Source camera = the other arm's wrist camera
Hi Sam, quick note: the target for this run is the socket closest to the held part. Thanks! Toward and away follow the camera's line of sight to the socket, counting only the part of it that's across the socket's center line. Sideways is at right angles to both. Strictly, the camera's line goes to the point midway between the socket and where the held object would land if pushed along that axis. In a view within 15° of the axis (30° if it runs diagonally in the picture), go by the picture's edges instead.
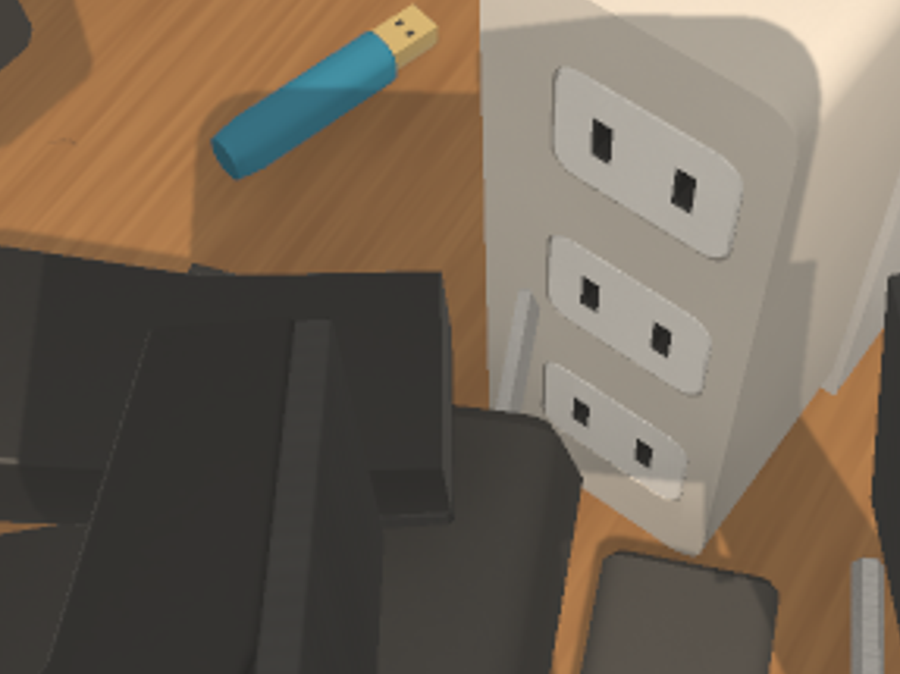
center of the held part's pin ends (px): (478, 290)
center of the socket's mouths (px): (642, 166)
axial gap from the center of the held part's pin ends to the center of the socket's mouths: 29.0 mm
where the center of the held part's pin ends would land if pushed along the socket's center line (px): (618, 132)
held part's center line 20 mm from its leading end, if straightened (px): (369, 412)
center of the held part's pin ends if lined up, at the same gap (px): (504, 325)
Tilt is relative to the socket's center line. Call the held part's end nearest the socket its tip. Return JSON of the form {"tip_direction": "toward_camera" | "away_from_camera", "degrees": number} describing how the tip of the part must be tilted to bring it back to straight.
{"tip_direction": "away_from_camera", "degrees": 3}
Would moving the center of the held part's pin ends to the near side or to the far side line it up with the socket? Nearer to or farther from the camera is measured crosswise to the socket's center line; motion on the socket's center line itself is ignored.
far side
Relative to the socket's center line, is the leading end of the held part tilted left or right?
left
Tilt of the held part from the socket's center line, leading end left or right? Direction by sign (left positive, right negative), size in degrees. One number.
29
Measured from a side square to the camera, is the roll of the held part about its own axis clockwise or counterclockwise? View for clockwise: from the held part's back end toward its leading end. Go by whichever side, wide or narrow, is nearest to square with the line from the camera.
counterclockwise
